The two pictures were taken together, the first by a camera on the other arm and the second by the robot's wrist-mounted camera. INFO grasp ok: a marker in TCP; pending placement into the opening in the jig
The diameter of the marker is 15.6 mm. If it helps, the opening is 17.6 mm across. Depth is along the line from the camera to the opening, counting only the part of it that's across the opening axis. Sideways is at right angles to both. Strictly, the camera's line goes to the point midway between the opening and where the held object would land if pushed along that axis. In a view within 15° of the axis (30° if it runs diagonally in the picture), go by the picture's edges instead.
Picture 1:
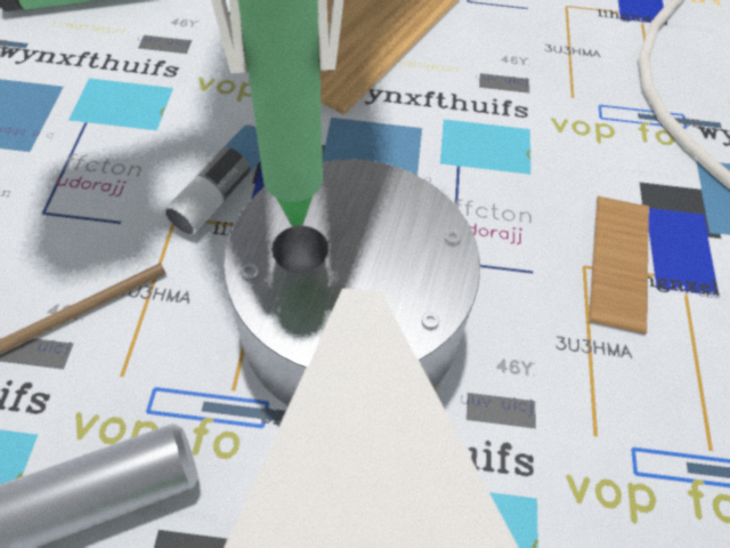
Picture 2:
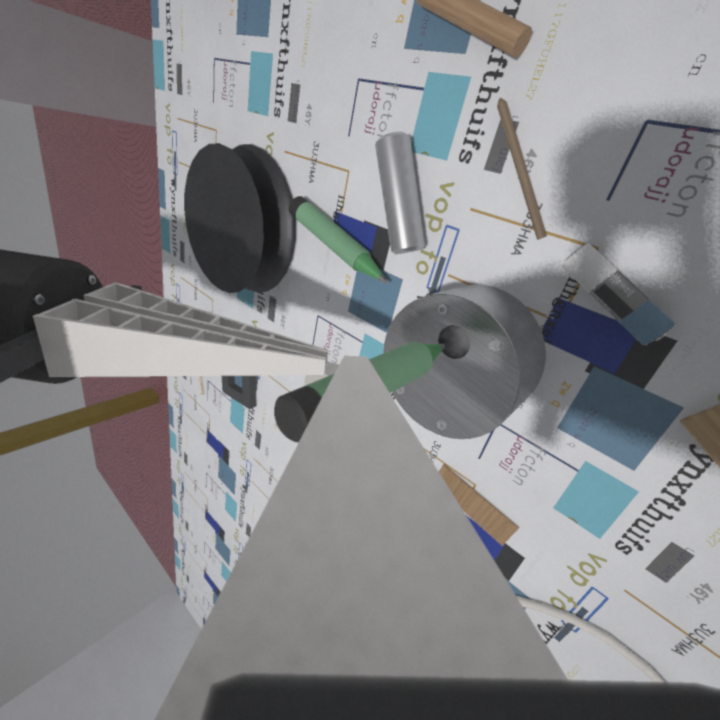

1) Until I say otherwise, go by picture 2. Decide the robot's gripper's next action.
It's lined up and straight, so slide it straight in.
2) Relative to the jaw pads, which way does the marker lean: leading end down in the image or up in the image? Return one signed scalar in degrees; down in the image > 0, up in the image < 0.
-0.5
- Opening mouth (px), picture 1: [300, 248]
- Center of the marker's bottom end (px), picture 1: [297, 232]
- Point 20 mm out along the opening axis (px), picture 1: [296, 208]
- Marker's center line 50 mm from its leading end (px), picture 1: [287, 106]
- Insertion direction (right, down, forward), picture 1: [-0.04, 0.52, 0.85]
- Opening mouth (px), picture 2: [453, 342]
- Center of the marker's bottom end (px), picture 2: [443, 345]
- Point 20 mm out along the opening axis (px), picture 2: [433, 351]
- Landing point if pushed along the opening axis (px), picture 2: [452, 341]
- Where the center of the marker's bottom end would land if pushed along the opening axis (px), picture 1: [299, 249]
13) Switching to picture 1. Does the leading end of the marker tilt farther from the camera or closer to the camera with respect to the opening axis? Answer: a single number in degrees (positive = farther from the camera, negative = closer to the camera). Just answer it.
0.0
